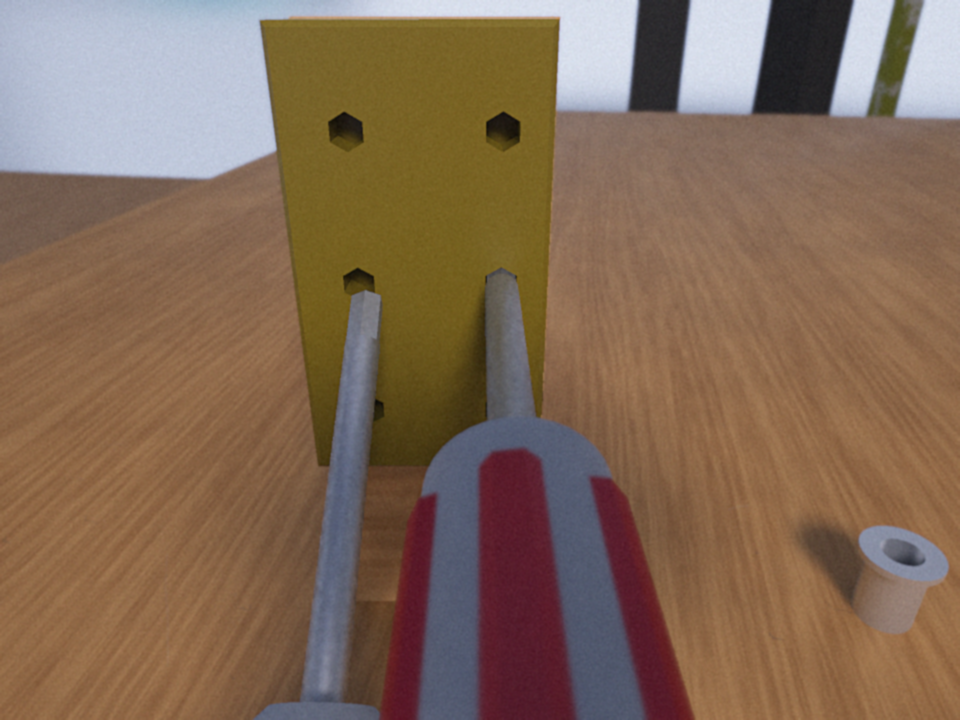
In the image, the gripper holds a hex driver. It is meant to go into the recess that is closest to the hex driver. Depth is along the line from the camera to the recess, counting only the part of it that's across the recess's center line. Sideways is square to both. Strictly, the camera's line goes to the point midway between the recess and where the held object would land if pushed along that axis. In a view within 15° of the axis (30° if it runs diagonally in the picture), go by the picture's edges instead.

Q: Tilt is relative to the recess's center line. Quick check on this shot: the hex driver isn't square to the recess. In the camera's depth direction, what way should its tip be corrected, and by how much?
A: Away from the camera, 29°

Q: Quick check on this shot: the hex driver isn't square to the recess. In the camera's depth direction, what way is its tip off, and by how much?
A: Toward the camera, 29°

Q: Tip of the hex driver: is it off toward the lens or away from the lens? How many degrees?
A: Toward the lens, 29°

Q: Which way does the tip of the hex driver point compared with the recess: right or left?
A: Left

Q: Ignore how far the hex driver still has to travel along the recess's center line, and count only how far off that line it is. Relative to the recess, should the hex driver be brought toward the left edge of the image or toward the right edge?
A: It should be brought toward the left edge.

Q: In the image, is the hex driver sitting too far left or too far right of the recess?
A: Right

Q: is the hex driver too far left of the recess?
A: no

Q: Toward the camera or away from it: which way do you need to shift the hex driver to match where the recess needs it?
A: Toward

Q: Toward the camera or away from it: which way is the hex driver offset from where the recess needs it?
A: Away

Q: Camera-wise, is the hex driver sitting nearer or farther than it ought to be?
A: farther
